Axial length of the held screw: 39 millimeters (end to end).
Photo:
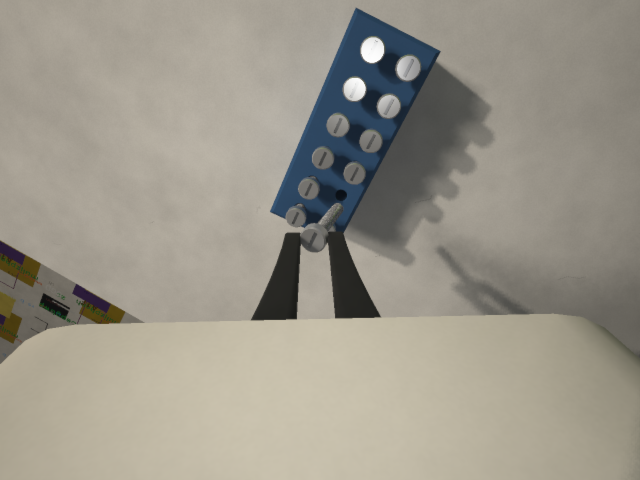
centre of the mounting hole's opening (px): [341, 195]
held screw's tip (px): [338, 208]
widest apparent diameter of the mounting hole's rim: 12 px
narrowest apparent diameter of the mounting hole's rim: 11 px
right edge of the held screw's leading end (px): [343, 210]
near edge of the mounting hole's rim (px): [342, 190]
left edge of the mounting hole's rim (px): [335, 194]
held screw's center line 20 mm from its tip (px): [326, 223]
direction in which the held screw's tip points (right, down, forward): [0.31, -0.40, 0.86]
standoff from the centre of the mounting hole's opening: 31 mm
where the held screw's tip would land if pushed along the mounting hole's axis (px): [342, 190]
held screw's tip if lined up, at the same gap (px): [337, 214]
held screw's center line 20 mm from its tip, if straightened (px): [334, 223]
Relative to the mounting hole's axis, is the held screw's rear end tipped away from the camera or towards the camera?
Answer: away
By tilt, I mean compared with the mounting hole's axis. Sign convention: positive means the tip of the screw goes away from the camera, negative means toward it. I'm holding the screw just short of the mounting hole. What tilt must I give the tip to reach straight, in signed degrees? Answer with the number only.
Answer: 3
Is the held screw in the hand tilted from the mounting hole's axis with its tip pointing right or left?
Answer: right
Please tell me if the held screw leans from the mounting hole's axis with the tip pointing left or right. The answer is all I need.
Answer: right
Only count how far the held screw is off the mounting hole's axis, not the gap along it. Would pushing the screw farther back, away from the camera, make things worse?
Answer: No
